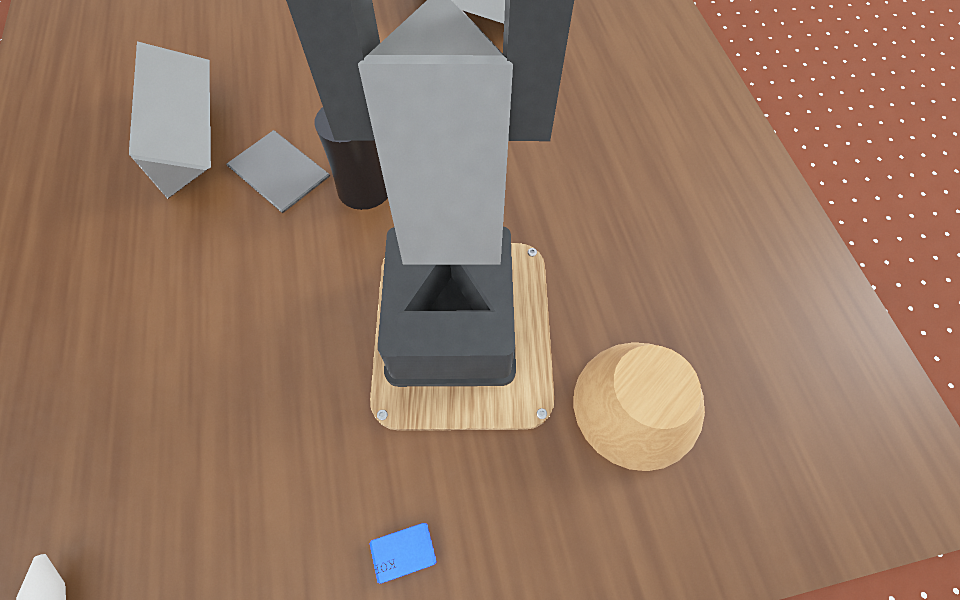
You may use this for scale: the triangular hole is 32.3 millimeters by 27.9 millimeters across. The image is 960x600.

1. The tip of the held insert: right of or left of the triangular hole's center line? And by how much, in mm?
right, 3.3 mm
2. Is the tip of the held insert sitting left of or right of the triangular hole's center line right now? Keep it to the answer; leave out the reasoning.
right
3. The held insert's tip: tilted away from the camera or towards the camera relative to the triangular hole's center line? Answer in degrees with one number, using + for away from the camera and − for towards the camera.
-4.0
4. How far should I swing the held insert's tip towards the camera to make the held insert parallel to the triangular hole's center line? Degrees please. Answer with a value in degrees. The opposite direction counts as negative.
-4.0
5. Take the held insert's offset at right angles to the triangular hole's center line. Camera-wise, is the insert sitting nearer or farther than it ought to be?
farther
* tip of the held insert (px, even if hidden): (452, 243)
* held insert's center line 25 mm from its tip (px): (449, 193)
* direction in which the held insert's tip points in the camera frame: [0.00, 0.50, 0.87]
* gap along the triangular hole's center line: 24.9 mm
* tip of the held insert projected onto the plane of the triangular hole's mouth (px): (455, 278)
